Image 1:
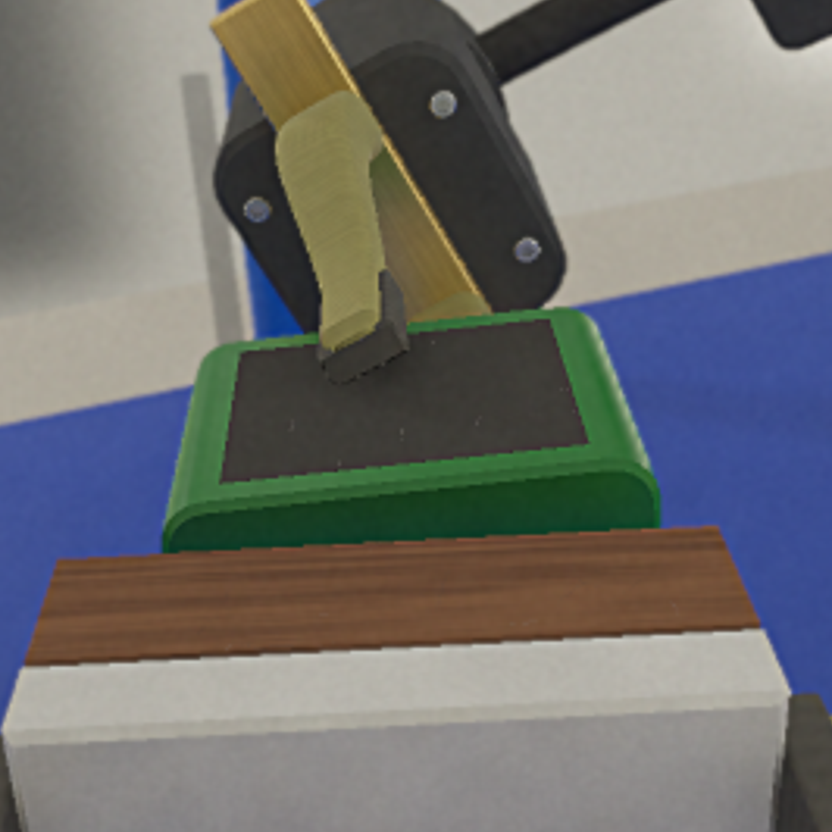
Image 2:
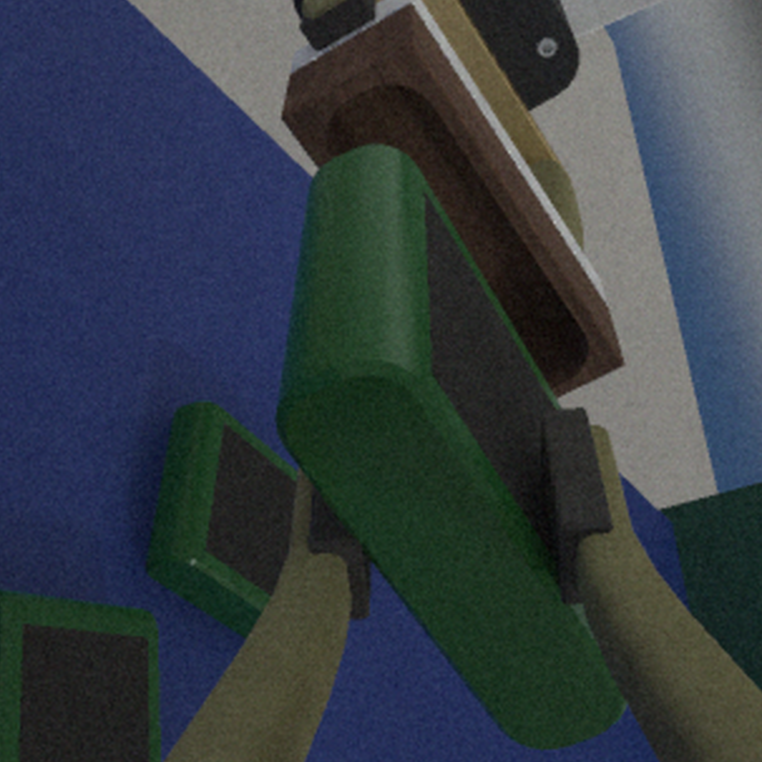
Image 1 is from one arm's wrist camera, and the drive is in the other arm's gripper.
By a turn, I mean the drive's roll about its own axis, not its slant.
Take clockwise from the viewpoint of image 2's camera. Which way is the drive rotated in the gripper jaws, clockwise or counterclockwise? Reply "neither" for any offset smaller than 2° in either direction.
Counterclockwise
